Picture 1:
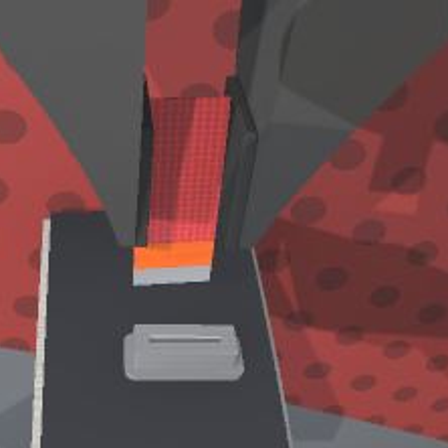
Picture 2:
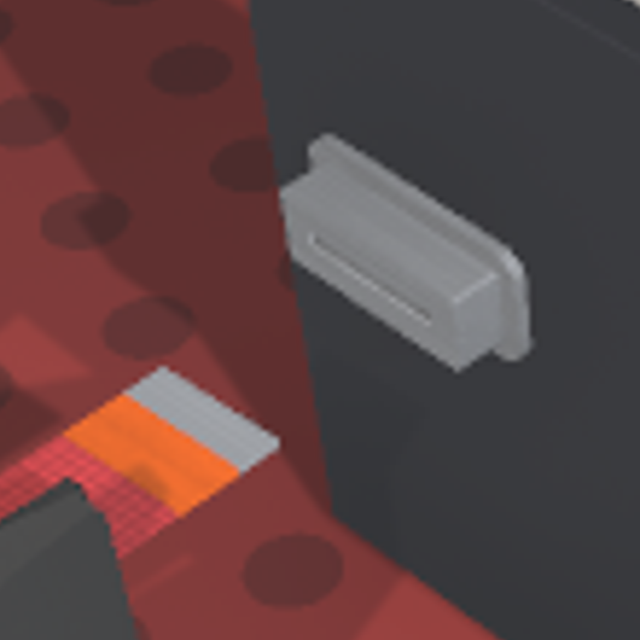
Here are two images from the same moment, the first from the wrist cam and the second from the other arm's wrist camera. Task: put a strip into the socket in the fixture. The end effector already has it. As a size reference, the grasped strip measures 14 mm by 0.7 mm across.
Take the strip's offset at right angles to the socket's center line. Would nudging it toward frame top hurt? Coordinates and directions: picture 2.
No
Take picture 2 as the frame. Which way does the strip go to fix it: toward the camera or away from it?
Away from the camera, 5 mm.
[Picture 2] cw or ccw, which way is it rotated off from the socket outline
ccw
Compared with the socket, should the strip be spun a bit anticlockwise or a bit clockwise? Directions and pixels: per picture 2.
clockwise
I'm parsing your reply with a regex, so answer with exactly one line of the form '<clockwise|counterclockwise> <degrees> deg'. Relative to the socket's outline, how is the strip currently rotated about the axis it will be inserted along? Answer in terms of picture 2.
counterclockwise 5 deg
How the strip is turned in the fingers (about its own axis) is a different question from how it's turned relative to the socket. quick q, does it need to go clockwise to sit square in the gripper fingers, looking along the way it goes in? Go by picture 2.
yes
